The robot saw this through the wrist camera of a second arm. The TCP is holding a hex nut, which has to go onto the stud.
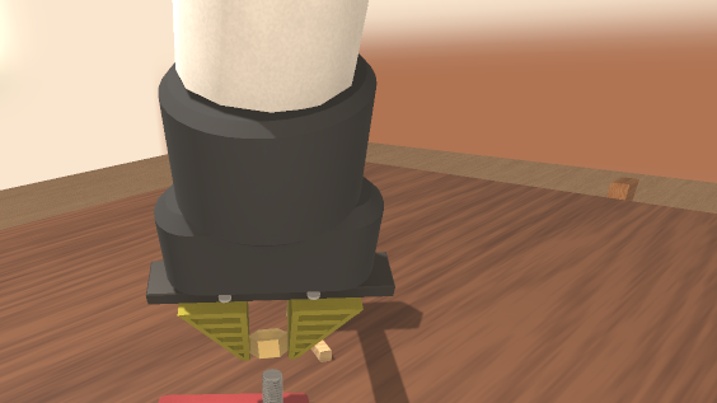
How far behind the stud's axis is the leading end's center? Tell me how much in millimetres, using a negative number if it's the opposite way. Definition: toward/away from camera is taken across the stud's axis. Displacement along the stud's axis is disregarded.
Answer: -0.1

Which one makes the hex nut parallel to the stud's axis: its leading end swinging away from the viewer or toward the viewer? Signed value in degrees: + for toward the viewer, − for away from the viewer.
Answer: -11

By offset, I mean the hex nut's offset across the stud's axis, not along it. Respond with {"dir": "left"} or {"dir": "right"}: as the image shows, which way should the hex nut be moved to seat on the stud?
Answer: {"dir": "right"}
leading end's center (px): [269, 351]
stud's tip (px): [272, 374]
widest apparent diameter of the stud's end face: 20 px
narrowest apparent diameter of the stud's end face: 11 px
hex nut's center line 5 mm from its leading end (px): [268, 341]
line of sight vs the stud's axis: 56 degrees
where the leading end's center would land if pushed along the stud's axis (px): [270, 374]
